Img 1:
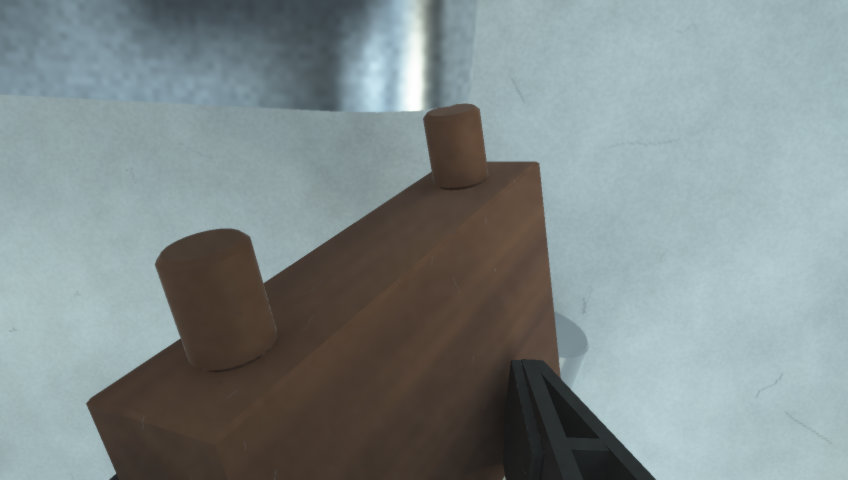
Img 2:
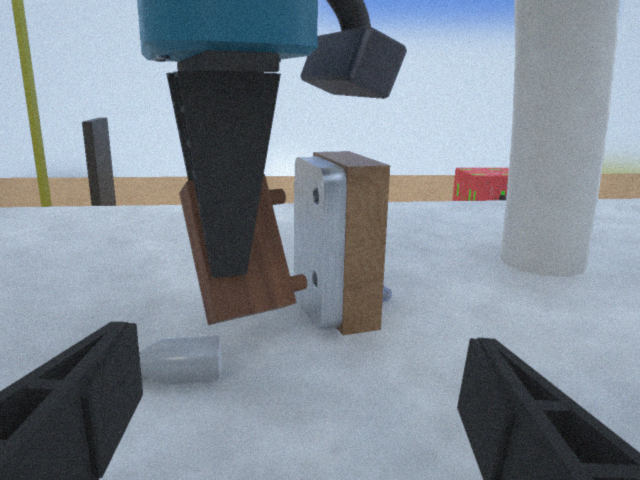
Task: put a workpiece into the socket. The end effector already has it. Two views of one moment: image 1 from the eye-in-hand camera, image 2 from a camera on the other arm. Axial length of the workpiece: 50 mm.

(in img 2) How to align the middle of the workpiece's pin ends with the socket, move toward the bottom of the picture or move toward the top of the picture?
down
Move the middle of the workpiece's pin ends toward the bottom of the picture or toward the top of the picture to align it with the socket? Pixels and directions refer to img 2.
down
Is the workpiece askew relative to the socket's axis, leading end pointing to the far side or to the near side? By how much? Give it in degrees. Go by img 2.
far side, 11°
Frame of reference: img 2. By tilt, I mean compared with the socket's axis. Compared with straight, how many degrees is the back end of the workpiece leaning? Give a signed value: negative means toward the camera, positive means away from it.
-11°
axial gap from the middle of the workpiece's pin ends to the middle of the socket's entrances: 12.4 mm
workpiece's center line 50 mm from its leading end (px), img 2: [197, 253]
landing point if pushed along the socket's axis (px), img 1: [357, 44]
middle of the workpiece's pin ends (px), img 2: [293, 238]
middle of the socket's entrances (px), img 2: [315, 238]
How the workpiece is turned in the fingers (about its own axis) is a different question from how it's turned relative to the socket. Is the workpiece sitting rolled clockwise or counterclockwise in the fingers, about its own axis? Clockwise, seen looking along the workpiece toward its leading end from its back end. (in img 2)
counterclockwise
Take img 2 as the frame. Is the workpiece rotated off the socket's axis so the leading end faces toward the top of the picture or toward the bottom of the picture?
up
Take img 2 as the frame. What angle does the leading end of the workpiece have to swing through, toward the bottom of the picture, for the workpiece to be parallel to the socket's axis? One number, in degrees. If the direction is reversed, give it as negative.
4
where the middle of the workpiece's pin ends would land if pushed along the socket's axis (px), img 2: [316, 236]
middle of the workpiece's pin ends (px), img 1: [356, 160]
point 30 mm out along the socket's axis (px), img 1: [338, 293]
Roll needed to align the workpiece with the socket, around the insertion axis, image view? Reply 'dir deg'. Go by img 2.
cw 30
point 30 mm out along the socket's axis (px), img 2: [258, 243]
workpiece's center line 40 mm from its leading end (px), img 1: [415, 446]
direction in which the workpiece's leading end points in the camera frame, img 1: [-0.16, -0.91, -0.37]
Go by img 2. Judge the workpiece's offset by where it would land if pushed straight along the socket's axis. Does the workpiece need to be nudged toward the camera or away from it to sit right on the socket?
Away from it
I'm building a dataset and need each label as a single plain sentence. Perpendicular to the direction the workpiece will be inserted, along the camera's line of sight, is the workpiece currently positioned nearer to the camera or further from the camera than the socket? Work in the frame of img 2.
It is positioned nearer to the camera.
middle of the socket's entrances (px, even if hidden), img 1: [339, 41]
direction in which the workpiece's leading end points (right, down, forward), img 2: [0.86, -0.14, 0.49]
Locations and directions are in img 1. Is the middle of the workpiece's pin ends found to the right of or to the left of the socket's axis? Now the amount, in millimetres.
right, 1.9 mm
